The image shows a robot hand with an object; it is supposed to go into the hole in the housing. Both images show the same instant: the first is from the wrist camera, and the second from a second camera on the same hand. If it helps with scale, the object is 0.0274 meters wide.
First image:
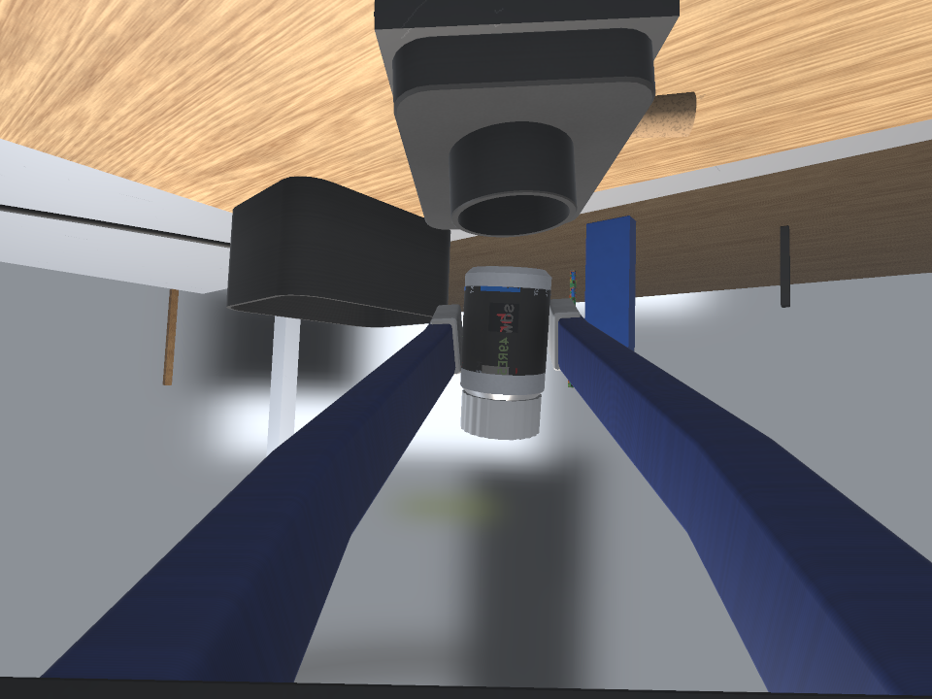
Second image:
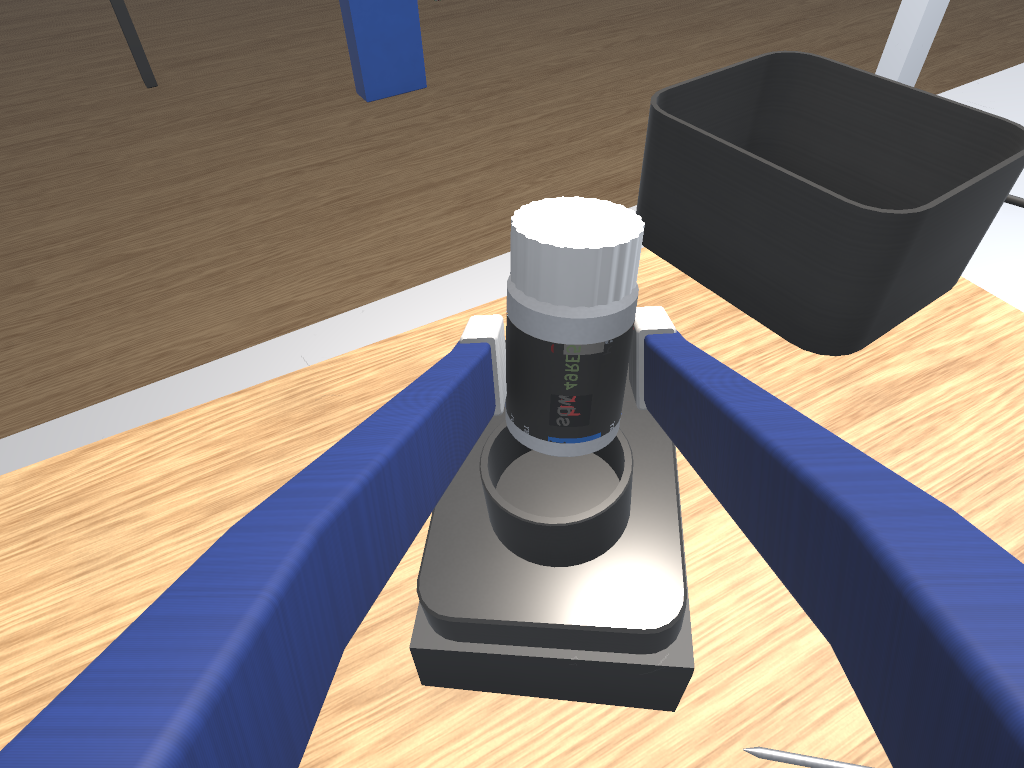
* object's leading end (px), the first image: x=508, y=269
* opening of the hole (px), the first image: x=513, y=217
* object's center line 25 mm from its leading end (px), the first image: x=504, y=347
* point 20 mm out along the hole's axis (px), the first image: x=515, y=277
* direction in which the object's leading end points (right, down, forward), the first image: [0.05, -0.99, -0.11]
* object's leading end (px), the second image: x=561, y=424
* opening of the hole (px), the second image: x=555, y=458
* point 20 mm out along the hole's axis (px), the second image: x=551, y=408
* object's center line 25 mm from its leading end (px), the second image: x=568, y=337
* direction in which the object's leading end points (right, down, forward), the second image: [-0.01, 0.80, 0.59]
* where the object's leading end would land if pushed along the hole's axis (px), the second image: x=564, y=468
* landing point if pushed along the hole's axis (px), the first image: x=506, y=214
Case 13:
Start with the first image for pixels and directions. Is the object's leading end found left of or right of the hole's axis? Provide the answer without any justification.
left
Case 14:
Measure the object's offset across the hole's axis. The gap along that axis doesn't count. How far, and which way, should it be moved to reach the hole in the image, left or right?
2.2 mm right
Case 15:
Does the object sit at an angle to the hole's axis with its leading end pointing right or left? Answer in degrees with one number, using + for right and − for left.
6
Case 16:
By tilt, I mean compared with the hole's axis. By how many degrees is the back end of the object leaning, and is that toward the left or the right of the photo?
6°, toward the left.
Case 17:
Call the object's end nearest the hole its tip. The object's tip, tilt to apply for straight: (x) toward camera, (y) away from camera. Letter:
y
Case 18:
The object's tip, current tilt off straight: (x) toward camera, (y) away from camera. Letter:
x
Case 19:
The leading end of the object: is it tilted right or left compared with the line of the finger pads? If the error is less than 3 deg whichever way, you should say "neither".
right
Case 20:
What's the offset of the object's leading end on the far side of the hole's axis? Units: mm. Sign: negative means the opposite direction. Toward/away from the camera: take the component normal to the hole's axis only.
-3.5
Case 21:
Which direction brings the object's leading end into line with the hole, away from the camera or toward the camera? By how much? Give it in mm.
3.5 mm away
